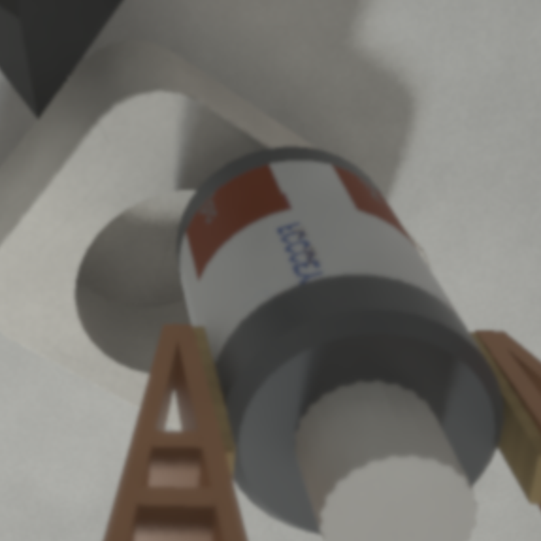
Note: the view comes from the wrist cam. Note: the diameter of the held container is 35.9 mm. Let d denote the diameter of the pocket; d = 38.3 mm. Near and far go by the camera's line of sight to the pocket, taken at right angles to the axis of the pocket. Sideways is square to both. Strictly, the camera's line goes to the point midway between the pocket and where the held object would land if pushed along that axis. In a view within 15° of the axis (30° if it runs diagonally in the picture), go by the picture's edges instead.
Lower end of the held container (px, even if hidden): (280, 235)
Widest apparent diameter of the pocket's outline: 216 px
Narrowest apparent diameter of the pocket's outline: 179 px
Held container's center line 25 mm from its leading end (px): (321, 332)
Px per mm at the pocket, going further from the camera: 4.7
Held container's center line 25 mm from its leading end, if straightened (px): (339, 332)
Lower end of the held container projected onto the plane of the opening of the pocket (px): (269, 217)
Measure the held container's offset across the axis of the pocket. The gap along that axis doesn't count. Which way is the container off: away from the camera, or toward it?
toward
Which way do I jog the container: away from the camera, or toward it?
away
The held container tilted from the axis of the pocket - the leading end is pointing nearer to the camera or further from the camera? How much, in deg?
3 degrees further
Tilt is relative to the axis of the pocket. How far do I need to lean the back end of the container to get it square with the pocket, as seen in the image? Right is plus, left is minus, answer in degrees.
6°
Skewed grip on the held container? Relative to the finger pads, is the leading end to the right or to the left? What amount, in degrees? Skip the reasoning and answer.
0 degrees
